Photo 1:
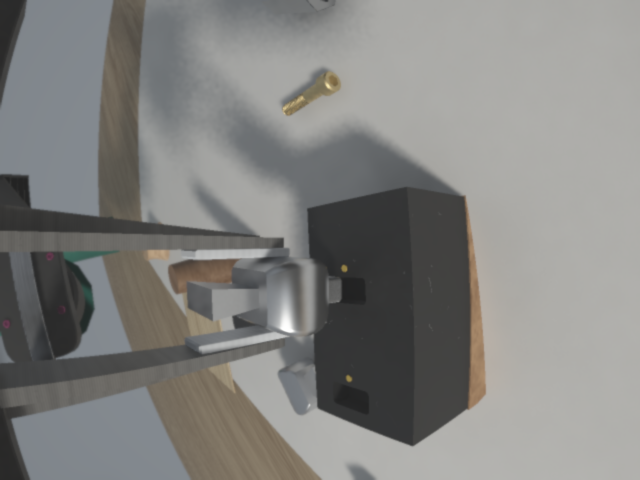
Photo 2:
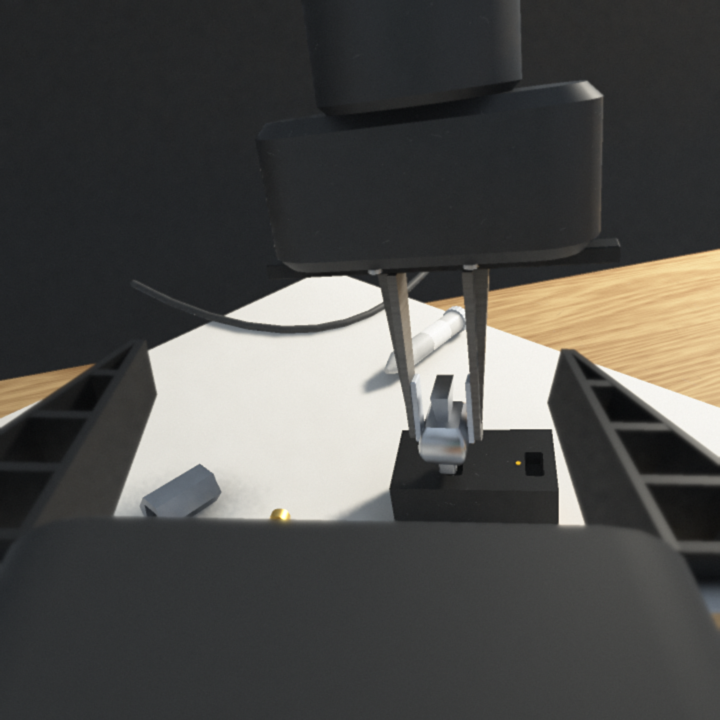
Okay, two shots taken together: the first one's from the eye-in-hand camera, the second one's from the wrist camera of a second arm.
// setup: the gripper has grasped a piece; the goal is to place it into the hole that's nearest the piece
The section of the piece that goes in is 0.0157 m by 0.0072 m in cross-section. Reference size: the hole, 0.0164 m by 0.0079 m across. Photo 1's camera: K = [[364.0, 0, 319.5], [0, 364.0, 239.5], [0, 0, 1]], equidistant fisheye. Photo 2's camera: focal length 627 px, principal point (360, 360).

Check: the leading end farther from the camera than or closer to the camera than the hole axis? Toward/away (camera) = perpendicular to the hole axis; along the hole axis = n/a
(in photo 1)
farther

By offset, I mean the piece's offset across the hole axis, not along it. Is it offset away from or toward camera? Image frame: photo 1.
Away

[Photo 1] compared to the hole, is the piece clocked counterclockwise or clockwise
clockwise

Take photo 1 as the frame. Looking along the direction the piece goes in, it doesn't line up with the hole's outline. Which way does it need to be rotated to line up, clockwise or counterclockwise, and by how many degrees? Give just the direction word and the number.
counterclockwise 4
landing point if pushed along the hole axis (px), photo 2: (450, 470)
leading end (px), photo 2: (449, 462)
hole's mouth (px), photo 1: (345, 290)

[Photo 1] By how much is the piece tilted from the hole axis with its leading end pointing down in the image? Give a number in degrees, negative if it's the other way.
0

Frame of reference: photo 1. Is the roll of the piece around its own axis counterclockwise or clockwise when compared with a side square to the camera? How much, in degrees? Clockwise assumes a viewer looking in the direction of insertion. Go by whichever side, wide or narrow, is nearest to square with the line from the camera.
10 deg clockwise
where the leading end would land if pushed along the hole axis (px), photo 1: (335, 285)
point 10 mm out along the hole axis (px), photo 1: (320, 294)
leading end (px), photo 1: (324, 286)
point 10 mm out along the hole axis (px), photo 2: (452, 445)

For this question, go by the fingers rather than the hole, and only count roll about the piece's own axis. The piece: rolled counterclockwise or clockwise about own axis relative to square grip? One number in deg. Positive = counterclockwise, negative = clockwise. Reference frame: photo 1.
0
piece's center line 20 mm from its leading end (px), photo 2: (446, 425)
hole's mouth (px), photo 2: (454, 463)
